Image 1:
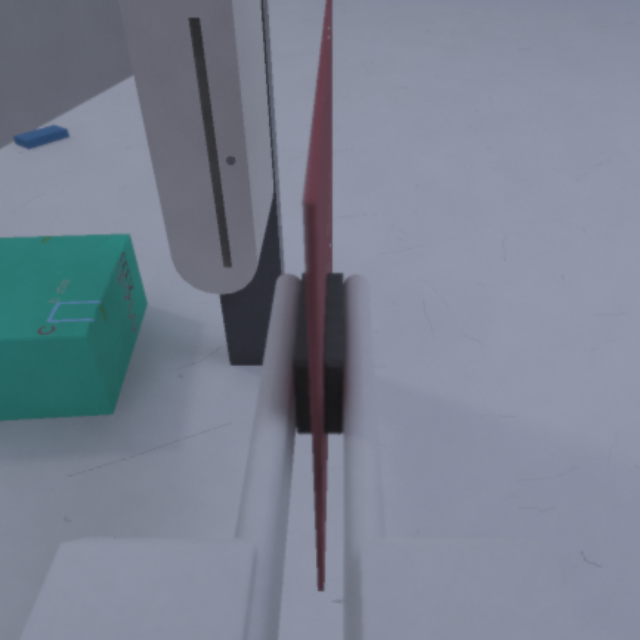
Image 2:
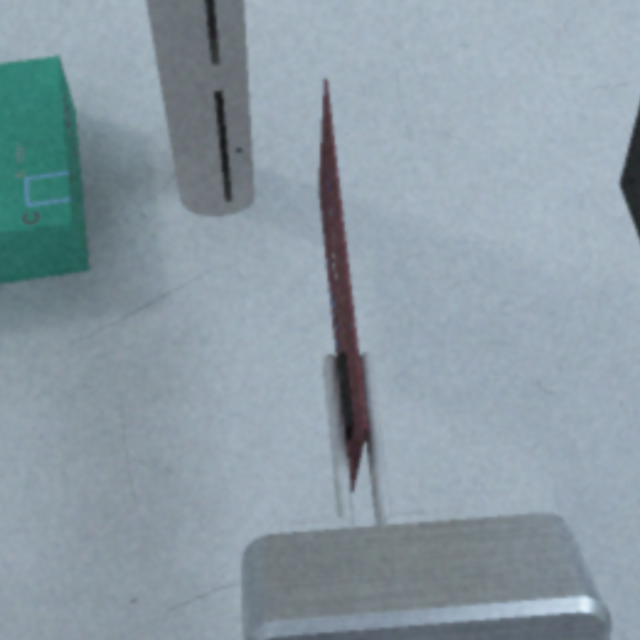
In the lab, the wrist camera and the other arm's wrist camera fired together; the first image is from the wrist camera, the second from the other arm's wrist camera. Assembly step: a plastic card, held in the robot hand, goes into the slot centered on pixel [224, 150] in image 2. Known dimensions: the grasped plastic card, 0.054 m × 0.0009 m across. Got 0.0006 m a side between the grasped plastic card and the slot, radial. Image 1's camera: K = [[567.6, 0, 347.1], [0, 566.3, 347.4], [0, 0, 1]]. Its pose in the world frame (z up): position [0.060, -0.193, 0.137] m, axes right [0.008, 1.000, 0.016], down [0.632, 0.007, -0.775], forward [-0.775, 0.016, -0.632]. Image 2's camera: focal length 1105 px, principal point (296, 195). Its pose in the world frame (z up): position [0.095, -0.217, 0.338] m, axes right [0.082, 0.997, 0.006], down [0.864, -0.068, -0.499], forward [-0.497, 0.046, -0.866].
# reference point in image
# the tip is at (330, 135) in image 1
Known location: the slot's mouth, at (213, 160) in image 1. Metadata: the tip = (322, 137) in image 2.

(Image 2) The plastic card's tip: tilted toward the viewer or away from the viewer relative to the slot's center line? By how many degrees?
toward, 1°
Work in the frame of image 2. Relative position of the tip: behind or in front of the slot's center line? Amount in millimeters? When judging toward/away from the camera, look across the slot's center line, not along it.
in front, 5.6 mm
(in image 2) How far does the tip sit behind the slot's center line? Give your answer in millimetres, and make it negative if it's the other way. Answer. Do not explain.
-5.6
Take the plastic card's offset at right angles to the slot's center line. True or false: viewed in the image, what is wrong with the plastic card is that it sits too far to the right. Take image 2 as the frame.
True
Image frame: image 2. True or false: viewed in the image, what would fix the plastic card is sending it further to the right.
False
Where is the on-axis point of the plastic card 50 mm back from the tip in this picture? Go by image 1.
(325, 261)
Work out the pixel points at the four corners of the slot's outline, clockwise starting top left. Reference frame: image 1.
(188, 18), (199, 19), (232, 267), (223, 267)
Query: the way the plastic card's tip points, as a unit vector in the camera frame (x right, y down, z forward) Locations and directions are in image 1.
[-0.01, -0.65, 0.76]
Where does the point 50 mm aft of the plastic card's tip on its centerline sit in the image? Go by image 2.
(341, 315)
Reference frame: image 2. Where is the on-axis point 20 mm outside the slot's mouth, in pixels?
(227, 216)
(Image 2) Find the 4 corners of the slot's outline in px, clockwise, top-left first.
(213, 91), (222, 90), (232, 201), (225, 202)
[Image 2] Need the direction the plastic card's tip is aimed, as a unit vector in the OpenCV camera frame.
[-0.08, -0.88, 0.48]
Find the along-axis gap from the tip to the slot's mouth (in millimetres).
2.0 mm
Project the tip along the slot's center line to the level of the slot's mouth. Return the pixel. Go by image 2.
(321, 131)
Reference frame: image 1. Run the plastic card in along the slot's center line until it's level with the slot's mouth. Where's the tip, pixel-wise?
(330, 132)
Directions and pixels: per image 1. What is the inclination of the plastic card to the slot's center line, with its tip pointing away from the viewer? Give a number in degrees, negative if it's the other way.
-1
